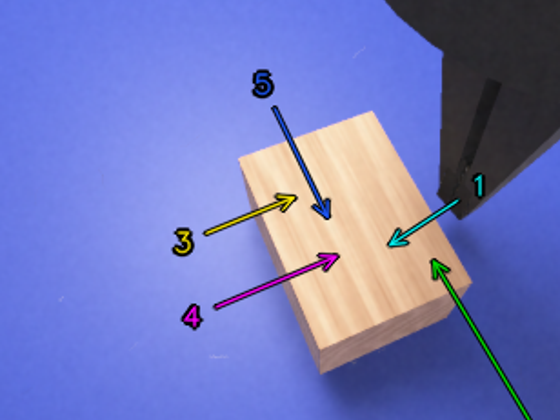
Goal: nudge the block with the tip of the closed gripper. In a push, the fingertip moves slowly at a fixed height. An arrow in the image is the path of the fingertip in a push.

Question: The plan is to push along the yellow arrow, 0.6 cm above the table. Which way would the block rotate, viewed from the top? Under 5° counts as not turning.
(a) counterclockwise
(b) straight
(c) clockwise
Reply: c
